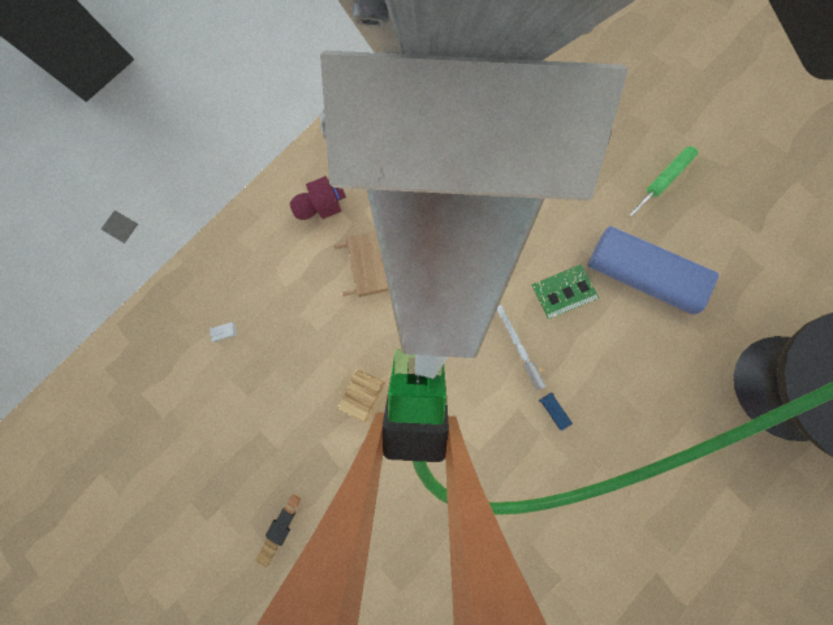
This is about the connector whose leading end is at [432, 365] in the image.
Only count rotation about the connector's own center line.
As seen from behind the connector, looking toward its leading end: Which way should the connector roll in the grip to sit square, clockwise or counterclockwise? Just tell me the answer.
Counterclockwise

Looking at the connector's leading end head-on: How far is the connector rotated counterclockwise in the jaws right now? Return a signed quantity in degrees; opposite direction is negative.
22

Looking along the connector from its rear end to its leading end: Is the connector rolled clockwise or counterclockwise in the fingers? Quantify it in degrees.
Clockwise, 22°

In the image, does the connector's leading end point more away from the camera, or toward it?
Away
